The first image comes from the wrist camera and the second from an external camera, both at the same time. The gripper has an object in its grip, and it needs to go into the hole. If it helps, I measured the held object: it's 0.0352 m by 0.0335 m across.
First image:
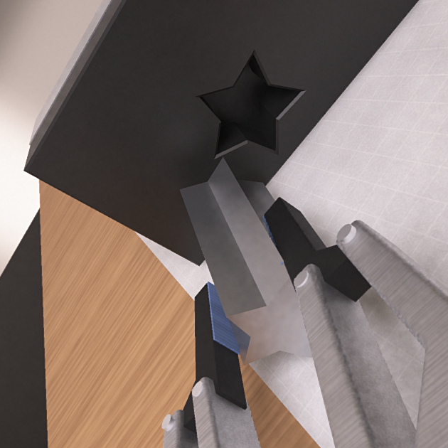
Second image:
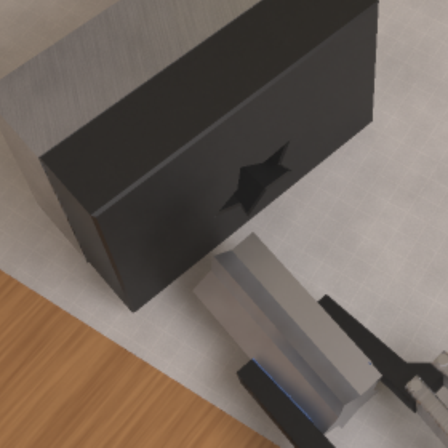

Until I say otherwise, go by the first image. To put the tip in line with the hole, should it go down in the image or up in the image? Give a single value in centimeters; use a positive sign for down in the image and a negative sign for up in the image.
-3.0

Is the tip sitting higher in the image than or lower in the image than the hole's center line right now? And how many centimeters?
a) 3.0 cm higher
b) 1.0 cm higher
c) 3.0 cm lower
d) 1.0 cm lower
c

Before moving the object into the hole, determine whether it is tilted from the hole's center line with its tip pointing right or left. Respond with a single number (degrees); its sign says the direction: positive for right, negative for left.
-1

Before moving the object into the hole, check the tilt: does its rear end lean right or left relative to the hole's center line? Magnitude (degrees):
1 deg right

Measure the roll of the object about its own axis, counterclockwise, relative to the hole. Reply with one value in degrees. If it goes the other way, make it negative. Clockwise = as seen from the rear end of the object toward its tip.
0

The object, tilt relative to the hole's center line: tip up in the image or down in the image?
up

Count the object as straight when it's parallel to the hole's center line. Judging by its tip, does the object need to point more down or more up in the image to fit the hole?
down
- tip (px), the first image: [220, 198]
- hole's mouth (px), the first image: [249, 111]
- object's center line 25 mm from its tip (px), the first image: [235, 228]
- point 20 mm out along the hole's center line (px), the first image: [263, 127]
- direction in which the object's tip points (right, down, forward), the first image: [-0.13, -0.57, 0.81]
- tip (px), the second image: [227, 263]
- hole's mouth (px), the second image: [257, 182]
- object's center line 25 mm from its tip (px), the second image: [264, 306]
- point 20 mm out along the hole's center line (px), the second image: [287, 212]
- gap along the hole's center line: 1.8 cm
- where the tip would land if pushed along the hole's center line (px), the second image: [200, 234]
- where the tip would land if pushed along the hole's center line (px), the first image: [212, 180]

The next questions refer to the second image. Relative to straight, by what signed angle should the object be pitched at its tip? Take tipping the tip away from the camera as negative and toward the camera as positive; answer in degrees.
-2°

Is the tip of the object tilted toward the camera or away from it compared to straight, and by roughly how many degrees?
Toward the camera, 2°
